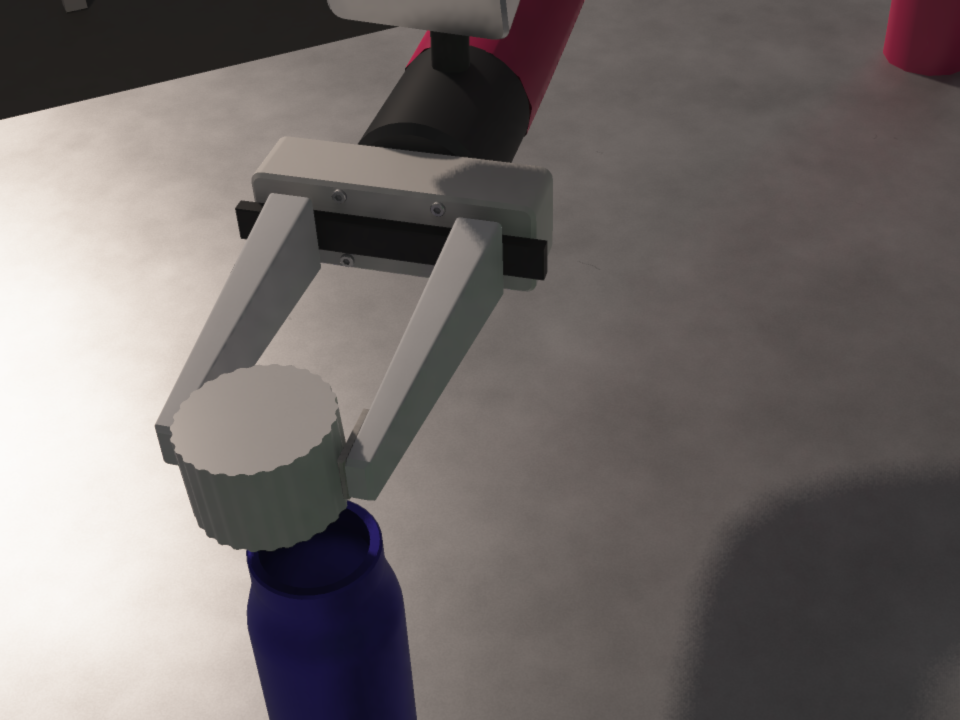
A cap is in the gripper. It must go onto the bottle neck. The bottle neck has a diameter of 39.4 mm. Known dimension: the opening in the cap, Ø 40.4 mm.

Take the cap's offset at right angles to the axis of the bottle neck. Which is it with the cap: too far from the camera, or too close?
Too far from the camera, 3 mm.
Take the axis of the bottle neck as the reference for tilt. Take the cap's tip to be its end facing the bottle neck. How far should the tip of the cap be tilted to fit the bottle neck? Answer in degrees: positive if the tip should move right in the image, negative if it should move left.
-2°
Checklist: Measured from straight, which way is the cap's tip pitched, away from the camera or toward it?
The tip is pitched 3° toward the camera.
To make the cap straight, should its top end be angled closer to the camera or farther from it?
It should be angled closer to the camera.
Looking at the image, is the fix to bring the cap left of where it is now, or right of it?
The fix is to bring it right.
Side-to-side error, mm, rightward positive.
-9 mm
